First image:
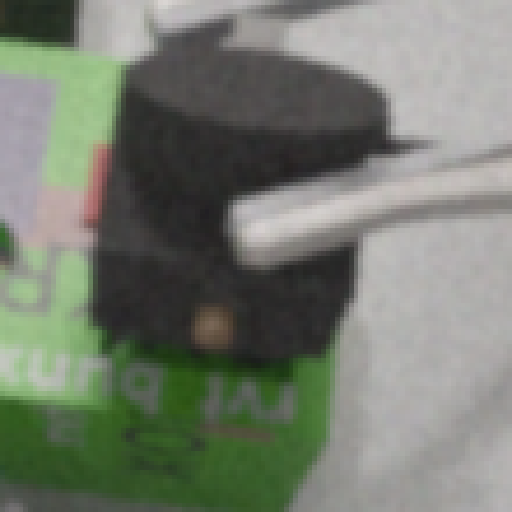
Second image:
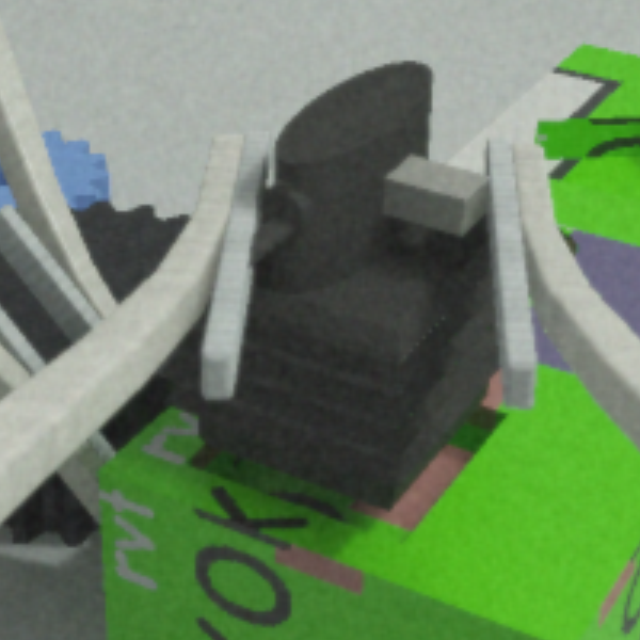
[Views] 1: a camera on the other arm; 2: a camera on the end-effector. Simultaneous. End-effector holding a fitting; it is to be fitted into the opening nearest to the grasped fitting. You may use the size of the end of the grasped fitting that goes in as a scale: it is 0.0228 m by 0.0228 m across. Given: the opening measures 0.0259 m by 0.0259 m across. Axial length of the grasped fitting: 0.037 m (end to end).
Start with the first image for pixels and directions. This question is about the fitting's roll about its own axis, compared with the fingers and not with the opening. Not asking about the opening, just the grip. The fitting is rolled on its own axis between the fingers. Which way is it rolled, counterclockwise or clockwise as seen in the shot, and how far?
Clockwise, 27°
